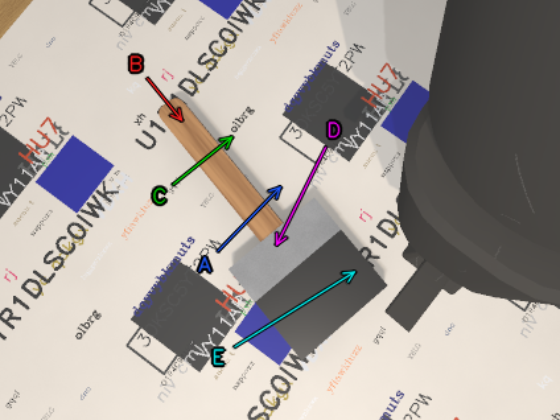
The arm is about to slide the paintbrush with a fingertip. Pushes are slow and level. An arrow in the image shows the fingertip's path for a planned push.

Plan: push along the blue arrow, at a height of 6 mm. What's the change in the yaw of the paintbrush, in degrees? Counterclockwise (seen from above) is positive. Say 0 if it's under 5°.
-28
